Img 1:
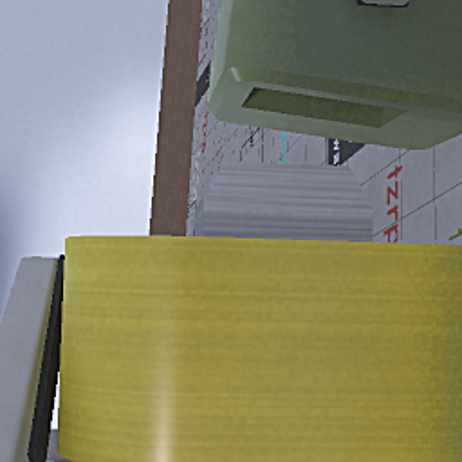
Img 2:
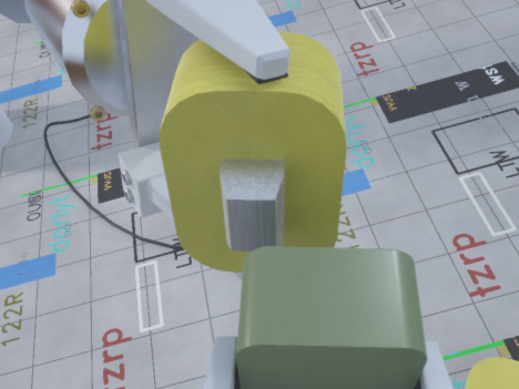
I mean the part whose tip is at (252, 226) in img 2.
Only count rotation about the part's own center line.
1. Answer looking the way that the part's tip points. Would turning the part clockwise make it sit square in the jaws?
No
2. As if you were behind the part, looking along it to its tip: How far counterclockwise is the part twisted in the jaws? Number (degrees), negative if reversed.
-6
